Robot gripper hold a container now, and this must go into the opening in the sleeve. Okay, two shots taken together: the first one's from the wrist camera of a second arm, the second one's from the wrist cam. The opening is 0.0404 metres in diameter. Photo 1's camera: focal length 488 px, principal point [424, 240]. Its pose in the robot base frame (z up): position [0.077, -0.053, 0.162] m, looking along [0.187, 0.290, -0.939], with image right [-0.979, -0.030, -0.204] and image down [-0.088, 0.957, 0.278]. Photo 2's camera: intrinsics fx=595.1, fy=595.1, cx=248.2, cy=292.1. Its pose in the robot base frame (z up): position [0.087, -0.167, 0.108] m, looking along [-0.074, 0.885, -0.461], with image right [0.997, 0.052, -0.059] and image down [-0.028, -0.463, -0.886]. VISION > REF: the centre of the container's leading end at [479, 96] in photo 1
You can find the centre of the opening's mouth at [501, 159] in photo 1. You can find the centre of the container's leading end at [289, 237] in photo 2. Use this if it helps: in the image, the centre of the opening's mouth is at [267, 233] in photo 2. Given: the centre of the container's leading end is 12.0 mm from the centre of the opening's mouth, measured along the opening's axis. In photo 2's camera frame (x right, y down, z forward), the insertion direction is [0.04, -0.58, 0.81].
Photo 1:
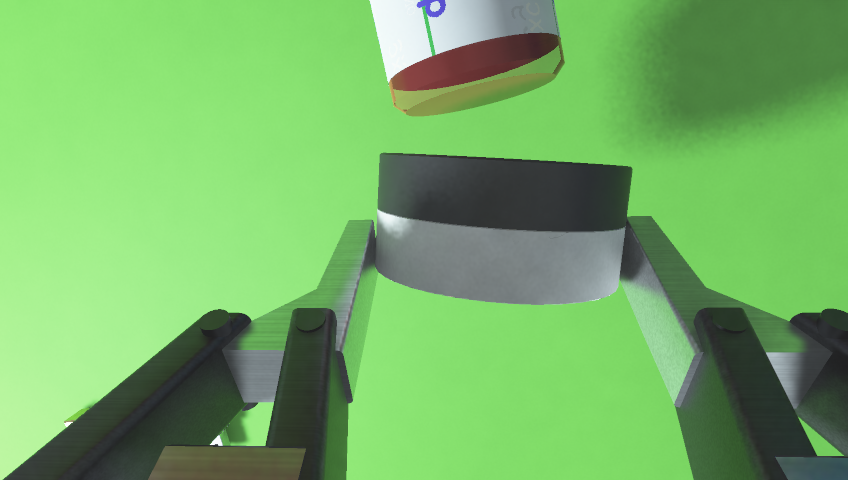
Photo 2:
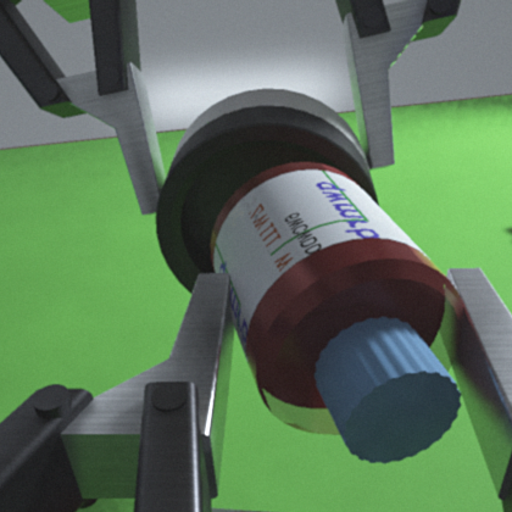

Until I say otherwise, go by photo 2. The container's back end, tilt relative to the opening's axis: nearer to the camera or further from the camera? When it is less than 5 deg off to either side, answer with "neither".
neither
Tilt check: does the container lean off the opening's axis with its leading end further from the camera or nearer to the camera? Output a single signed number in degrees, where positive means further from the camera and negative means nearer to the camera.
1.4
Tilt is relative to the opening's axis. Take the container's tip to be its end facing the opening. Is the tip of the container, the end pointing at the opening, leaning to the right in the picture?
No
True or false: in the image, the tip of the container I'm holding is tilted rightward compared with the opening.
False
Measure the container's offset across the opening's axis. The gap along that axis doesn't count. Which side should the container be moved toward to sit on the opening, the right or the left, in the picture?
left
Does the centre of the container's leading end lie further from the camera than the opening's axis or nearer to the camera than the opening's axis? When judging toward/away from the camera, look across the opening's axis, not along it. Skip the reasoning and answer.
Nearer
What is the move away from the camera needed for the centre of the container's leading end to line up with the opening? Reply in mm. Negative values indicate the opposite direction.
6.0
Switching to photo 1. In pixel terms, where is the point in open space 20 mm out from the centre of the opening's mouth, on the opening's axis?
[509, 61]
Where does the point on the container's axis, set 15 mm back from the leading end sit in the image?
[463, 19]
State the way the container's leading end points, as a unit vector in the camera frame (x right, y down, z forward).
[0.22, 0.97, 0.11]
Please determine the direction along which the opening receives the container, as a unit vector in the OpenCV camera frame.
[-0.06, 0.99, 0.16]
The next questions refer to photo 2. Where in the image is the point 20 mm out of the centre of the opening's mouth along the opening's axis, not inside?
[265, 283]
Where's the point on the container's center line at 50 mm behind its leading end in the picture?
[394, 405]
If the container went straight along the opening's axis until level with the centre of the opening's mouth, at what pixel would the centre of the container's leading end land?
[289, 210]
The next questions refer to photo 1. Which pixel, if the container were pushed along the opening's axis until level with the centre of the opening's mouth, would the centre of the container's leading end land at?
[474, 158]
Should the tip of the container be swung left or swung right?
It should be swung left.
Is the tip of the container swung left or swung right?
It's swung right.
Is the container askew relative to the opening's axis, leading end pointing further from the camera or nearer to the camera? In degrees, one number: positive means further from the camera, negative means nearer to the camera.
-0.5
